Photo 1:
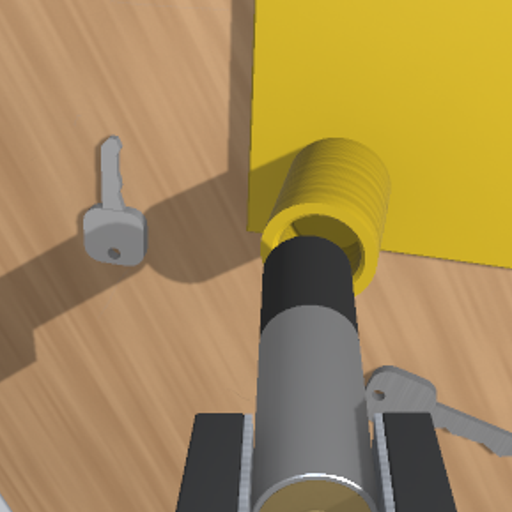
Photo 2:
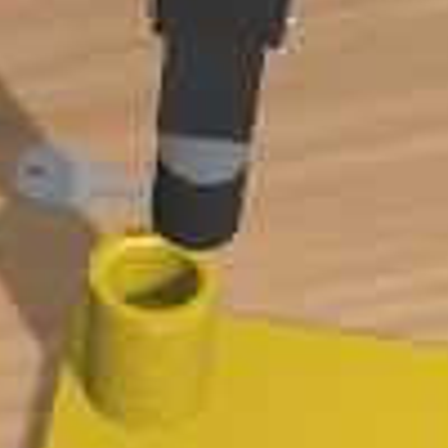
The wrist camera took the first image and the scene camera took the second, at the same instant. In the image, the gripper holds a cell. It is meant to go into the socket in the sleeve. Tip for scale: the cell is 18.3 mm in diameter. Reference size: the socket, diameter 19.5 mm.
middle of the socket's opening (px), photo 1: [318, 254]
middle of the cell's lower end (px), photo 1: [307, 272]
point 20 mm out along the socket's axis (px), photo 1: [303, 306]
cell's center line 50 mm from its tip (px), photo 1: [312, 448]
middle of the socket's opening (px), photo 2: [153, 272]
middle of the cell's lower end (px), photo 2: [195, 215]
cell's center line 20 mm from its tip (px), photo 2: [202, 159]
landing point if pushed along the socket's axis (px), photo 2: [189, 279]
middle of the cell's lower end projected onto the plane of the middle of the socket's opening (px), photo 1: [321, 226]
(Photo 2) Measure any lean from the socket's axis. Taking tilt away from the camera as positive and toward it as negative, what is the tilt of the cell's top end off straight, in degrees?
-11°
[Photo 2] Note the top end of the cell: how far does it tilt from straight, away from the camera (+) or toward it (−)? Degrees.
-11°
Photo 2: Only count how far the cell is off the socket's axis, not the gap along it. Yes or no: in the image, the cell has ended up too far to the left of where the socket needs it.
No
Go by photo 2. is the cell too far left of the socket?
no
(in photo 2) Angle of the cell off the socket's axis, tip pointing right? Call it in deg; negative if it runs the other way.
-1
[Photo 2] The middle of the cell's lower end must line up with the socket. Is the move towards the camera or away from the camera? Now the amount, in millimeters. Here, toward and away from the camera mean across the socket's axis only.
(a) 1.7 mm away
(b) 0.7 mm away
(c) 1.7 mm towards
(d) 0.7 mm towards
b
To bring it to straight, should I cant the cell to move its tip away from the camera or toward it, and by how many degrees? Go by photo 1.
Tip toward the camera, 4°
